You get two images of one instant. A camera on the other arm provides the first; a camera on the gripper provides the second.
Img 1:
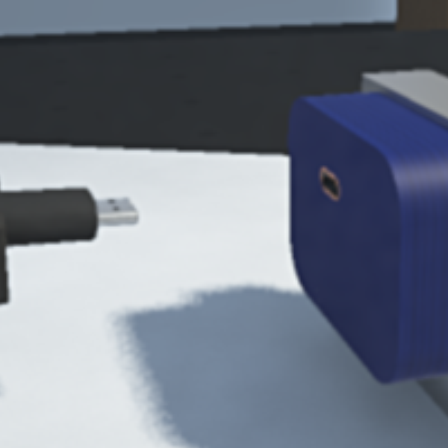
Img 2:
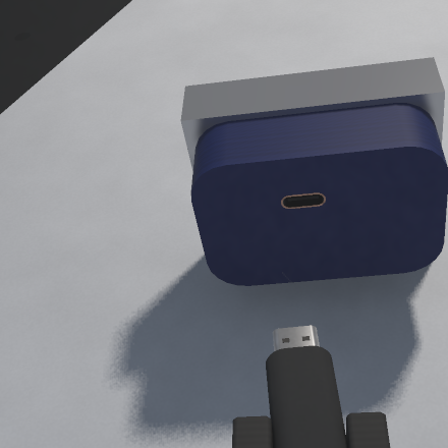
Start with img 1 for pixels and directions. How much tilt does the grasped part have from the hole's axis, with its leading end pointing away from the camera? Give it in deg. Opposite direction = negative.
5.0
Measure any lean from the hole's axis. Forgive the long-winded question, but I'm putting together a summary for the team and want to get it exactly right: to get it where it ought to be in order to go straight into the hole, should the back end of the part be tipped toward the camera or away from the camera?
Away
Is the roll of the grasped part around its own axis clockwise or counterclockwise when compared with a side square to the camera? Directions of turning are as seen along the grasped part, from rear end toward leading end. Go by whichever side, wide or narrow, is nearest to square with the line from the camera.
clockwise
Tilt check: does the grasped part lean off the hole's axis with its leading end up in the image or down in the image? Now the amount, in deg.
down, 2.1°
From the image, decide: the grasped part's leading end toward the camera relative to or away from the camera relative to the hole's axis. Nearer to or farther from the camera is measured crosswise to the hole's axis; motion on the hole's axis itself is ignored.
away
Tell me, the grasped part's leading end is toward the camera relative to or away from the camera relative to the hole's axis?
away
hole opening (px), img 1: [330, 184]
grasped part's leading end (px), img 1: [133, 210]
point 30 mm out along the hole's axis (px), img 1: [156, 200]
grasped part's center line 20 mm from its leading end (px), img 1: [10, 218]
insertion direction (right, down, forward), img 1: [0.96, -0.07, 0.27]
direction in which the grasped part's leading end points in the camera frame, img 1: [0.94, -0.03, 0.35]
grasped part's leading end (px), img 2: [294, 330]
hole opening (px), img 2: [303, 200]
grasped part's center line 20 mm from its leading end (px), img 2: [306, 419]
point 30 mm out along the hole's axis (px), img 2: [310, 306]
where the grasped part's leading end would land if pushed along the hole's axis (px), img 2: [288, 210]
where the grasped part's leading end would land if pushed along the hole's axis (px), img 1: [323, 191]
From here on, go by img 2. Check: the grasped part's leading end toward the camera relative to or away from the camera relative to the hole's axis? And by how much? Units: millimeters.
away, 3 mm
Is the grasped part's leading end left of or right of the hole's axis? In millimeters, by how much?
left, 3 mm
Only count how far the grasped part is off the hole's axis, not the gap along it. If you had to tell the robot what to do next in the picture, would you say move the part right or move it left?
I'd say move it right.
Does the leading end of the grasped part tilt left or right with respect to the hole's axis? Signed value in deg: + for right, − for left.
-3.9
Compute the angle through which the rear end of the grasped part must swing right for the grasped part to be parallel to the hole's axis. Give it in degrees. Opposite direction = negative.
-3.9
